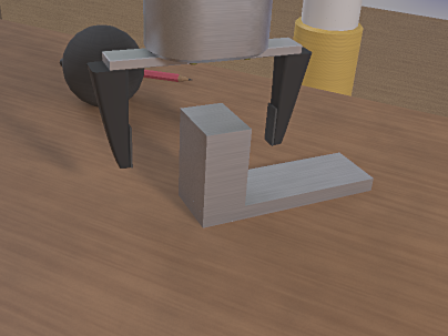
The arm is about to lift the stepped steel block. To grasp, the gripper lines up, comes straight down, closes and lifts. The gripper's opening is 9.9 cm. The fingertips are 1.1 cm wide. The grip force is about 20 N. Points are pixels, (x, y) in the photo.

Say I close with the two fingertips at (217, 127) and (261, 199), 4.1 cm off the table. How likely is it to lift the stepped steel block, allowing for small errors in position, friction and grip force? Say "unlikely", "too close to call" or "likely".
too close to call
